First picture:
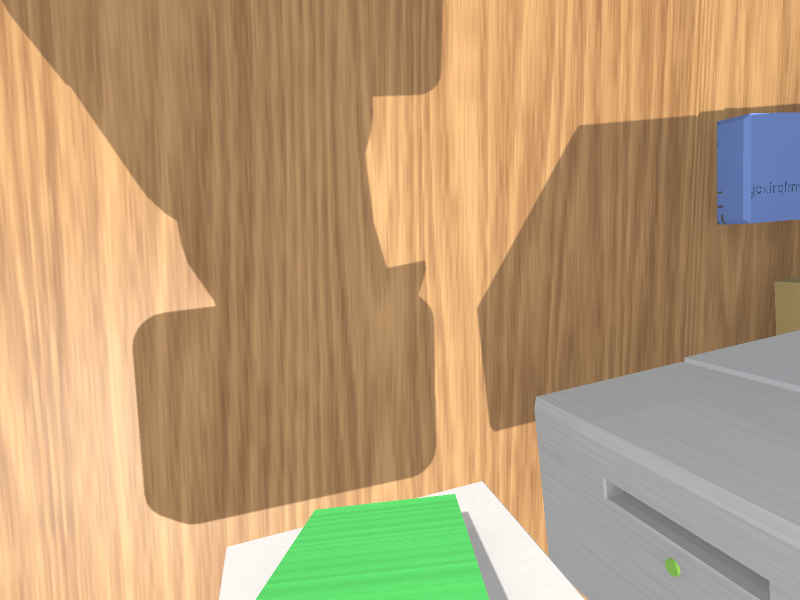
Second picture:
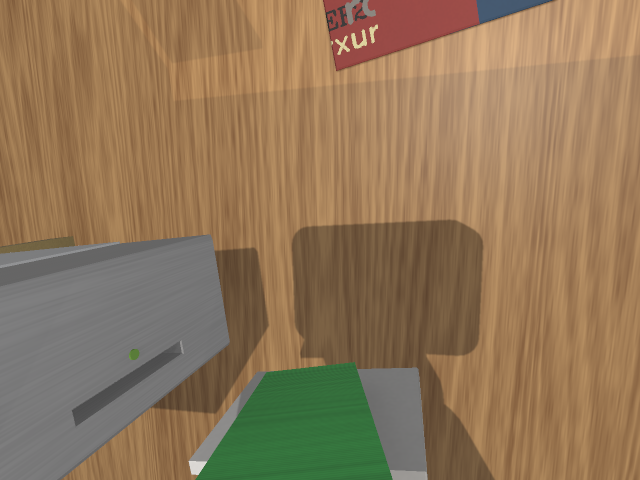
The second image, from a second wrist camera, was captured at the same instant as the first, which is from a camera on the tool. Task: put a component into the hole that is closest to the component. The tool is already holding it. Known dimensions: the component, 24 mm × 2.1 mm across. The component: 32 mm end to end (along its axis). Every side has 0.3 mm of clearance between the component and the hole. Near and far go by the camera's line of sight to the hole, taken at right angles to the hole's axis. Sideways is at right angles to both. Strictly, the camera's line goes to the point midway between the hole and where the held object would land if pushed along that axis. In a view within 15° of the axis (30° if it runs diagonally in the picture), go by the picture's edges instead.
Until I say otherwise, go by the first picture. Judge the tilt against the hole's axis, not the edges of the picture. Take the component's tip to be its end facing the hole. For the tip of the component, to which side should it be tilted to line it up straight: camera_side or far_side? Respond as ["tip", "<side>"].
["tip", "far_side"]

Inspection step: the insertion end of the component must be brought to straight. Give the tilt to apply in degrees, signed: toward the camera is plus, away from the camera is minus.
-4°

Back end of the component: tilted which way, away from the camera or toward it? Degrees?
Away from the camera, 4°

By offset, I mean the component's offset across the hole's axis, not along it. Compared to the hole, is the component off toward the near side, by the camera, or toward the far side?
Toward the near side, 3.7 mm.

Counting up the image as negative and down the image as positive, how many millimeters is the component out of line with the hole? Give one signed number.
-4.2 mm

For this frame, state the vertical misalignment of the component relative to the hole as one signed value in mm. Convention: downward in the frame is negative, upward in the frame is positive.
+4.2 mm

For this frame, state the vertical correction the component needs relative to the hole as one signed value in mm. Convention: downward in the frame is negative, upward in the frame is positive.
-4.2 mm

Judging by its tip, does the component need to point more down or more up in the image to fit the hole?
up
